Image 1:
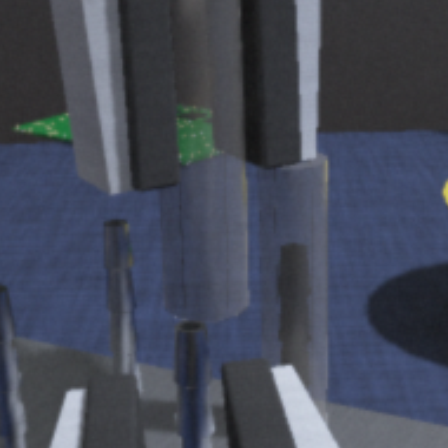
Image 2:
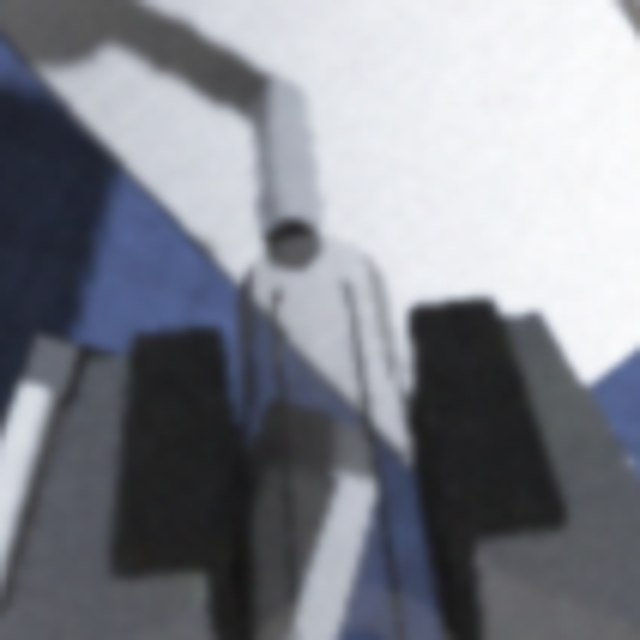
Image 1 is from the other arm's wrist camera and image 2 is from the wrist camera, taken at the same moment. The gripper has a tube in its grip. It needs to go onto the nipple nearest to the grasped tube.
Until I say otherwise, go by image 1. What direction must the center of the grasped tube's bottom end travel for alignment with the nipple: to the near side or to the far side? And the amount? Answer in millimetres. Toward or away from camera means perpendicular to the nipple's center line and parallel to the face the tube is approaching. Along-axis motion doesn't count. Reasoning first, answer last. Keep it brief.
Image 1: leading end at (206, 305), nipple at (190, 326)
Image 2: leading end at (313, 304), nipple at (293, 245)
Let g be the gap along the axis, d the offset away from image 1's camera, and s the offset to the right in image 1
s ≈ 2.0 mm
In image 1 it looks 2.3 mm out along the axis: 0.92 g + 0.4 d = 2.3
In image 2 it looks 3.8 mm out along the axis: 0.36 g - 0.85 d + 0.39 s = 3.8
Solving: g = 3.4 mm, d = -2.1 mm
Final answer: Far side, 2.1 mm
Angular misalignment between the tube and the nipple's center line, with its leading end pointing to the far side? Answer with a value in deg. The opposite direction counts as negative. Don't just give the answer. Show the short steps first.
If it were straight, the tube would be seen about 67° from end-on
It's seen about 66° from end-on
Its tail end leans 67 - 66 = 1° to the near side, so its leading end points to the far side
Final answer: 1
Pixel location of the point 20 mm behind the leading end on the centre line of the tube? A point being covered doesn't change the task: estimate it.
(200, 142)
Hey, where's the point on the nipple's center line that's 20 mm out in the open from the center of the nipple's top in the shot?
(182, 167)
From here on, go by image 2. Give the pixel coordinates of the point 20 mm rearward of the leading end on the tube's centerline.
(328, 450)
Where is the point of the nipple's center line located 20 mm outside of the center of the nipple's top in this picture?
(305, 374)
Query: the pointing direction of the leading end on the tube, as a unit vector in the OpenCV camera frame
[0.02, -0.34, 0.94]
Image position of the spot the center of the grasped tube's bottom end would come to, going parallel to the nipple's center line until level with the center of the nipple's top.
(311, 283)
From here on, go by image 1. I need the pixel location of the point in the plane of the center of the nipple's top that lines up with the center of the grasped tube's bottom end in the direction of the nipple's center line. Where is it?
(207, 332)
